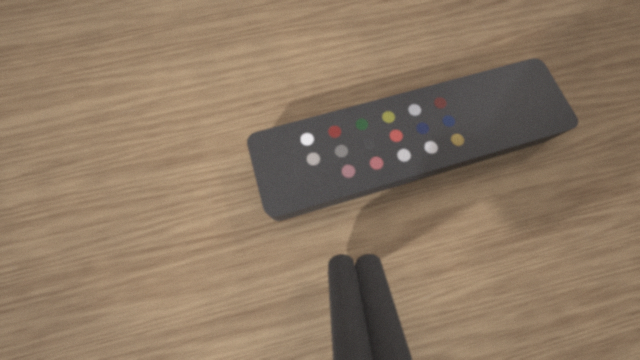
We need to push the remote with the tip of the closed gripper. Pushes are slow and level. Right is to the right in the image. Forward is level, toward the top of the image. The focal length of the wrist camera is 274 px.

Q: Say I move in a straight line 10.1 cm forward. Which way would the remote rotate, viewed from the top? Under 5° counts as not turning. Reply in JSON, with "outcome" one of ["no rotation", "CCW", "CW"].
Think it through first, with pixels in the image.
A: The push goes from (353, 266) to (348, 92).
In the image, it goes mostly up.
The center of mass is at (410, 137).
The push's line passes left of the center of mass.
Pushing up, left of the center of mass, turns it clockwise.
Answer: {"outcome": "CW"}
